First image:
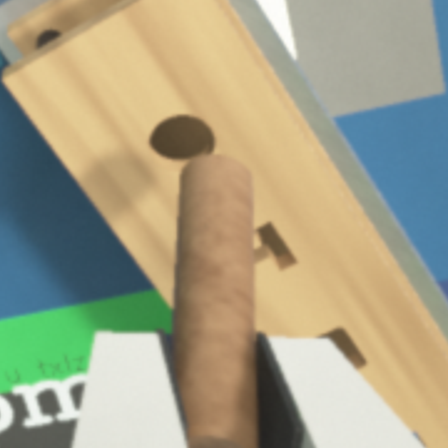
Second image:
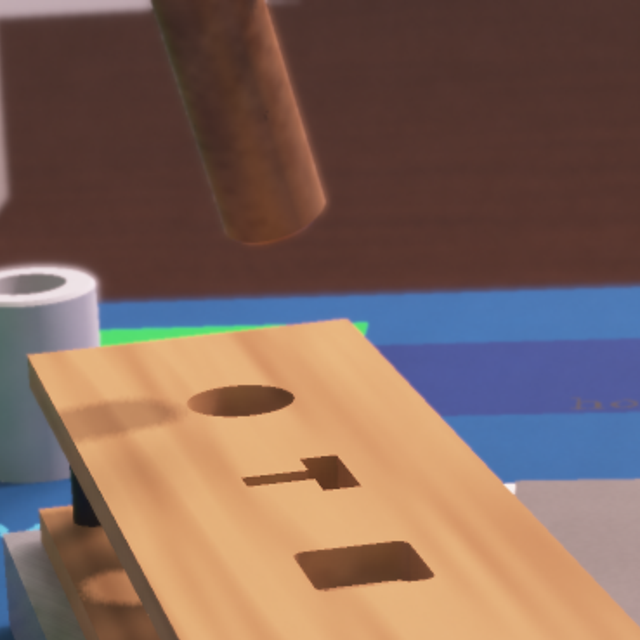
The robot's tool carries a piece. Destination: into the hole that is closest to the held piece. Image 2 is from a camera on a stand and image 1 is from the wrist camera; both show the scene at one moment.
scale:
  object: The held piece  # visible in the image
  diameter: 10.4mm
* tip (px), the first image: (216, 175)
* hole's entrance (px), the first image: (181, 143)
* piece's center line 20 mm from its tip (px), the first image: (214, 293)
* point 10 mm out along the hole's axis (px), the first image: (189, 177)
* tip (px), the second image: (276, 221)
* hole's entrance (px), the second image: (240, 400)
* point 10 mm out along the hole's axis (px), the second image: (235, 303)
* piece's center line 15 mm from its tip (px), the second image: (234, 87)
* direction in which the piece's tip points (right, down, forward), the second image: [0.34, 0.80, 0.50]
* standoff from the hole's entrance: 17.1 mm
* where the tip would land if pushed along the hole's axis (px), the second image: (283, 387)
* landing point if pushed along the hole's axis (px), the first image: (200, 117)
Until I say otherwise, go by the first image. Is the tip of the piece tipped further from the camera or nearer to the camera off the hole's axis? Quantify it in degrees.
14° nearer
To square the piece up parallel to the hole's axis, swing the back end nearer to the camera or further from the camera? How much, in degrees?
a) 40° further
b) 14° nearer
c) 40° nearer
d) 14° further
b
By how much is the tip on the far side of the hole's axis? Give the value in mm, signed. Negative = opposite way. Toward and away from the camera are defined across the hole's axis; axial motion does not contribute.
-4.1
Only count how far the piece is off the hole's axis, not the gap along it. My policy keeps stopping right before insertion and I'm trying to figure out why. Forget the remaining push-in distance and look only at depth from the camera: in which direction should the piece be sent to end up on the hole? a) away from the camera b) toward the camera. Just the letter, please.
a
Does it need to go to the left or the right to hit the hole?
left
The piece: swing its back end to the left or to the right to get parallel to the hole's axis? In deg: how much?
12° right
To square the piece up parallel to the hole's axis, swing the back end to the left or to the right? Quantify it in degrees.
12° right
